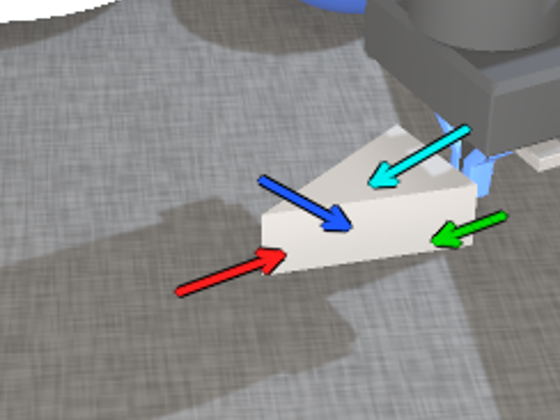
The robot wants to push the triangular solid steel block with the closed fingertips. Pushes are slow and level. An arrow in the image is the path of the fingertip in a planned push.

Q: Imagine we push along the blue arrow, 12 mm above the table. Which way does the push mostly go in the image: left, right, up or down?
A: right

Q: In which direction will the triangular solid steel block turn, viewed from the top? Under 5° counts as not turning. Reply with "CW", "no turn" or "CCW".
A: CCW
